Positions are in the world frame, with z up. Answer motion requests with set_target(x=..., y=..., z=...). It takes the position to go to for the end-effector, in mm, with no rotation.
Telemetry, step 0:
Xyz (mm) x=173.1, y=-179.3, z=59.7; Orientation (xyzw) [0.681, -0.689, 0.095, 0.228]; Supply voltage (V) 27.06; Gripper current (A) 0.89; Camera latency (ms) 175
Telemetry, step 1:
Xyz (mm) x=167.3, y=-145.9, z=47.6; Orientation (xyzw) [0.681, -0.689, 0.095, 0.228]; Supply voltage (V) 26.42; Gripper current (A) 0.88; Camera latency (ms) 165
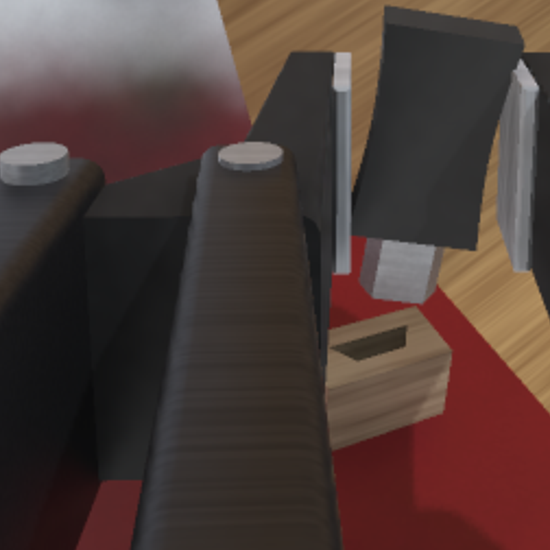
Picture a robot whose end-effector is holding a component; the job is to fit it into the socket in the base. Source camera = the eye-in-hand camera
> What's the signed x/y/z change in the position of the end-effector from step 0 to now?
x=-5.8, y=33.4, z=-12.1

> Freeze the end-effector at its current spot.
set_target(x=167.3, y=-145.9, z=47.6)

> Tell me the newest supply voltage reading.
26.42 V
